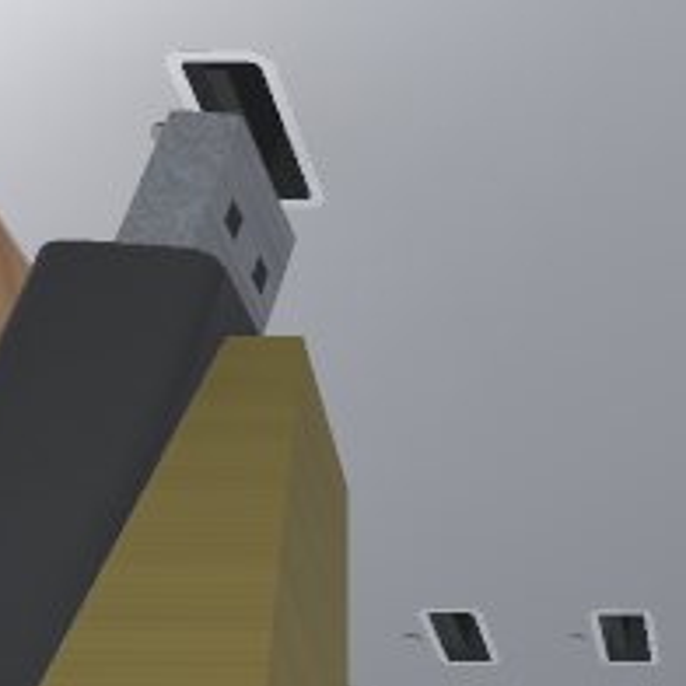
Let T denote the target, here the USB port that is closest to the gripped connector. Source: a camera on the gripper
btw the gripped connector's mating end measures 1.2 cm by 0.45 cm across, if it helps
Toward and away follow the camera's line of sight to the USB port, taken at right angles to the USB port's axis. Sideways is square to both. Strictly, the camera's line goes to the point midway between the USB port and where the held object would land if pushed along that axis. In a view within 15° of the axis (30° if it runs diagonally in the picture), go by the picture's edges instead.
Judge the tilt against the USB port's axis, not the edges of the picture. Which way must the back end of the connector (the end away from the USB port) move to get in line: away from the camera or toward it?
Toward it
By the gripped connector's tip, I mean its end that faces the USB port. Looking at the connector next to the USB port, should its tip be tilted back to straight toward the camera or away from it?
Its tip should be tilted back away from the camera.
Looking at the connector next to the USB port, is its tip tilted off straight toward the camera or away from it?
Its tip is tilted off toward the camera.
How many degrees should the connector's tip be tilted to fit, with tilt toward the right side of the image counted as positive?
-3.1°
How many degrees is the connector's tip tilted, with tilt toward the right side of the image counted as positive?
3.1°
